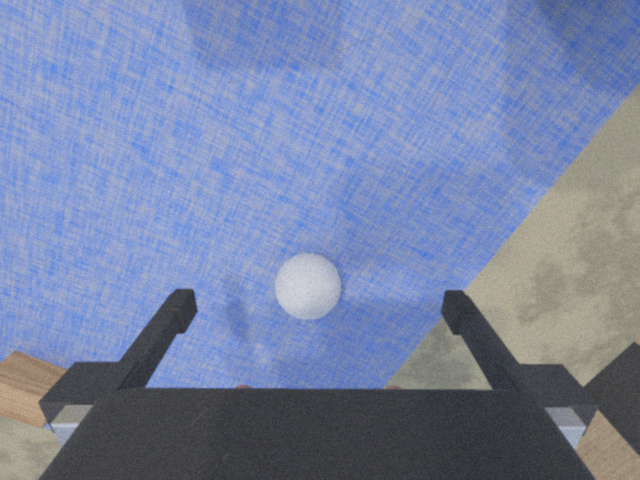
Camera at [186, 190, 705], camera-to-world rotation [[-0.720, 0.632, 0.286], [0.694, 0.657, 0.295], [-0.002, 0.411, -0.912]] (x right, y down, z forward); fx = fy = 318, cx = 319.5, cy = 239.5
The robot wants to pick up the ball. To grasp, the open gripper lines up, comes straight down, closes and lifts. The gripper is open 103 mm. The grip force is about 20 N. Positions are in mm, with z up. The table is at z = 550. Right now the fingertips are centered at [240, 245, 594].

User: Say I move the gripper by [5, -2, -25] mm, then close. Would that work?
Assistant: Yes

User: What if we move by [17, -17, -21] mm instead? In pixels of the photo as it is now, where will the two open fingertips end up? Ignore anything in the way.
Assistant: [162, 274] and [377, 275]

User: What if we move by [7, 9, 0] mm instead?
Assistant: [203, 322] and [440, 324]
